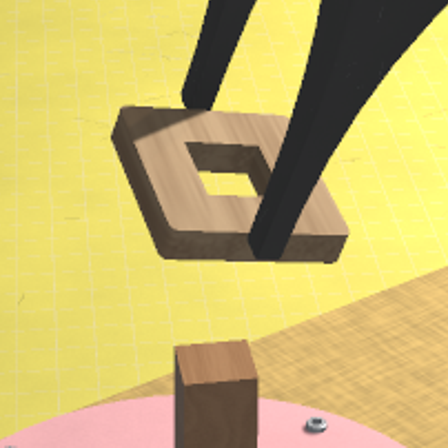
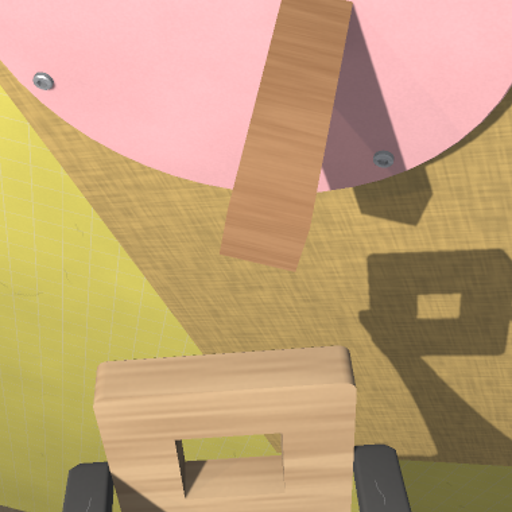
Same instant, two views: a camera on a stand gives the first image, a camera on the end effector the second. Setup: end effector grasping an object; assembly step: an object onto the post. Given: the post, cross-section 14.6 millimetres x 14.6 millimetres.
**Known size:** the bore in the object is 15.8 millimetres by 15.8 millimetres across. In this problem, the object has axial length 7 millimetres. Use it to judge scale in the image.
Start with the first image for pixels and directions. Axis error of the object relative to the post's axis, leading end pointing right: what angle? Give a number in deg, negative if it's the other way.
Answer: -17
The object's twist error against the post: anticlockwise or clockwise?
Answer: The twist error is anticlockwise.
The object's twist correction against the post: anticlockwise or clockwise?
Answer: The twist correction is clockwise.
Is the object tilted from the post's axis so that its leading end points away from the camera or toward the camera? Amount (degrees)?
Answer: Away, 10°
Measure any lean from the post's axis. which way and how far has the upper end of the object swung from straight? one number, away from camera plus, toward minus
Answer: -10°
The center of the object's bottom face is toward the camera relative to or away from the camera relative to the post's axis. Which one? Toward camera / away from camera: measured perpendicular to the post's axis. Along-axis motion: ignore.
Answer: Toward
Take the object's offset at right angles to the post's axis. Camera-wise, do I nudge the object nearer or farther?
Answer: farther
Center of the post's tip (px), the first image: (216, 361)
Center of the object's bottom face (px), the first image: (222, 198)
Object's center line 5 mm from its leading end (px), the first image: (230, 178)
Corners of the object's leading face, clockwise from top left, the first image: (107, 134), (277, 143), (340, 264), (159, 260)
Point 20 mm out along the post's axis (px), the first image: (216, 271)
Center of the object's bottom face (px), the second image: (230, 429)
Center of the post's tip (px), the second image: (262, 242)
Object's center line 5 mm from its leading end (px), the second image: (231, 455)
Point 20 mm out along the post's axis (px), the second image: (241, 338)
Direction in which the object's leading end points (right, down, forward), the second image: [-0.02, -0.67, 0.74]
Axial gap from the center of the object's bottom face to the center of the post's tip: 36.3 mm
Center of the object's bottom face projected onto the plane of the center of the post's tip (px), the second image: (270, 241)
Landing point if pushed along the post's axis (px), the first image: (220, 365)
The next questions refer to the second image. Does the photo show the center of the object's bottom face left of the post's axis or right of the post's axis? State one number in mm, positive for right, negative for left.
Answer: 1.4
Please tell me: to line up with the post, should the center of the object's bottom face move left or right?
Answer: Left
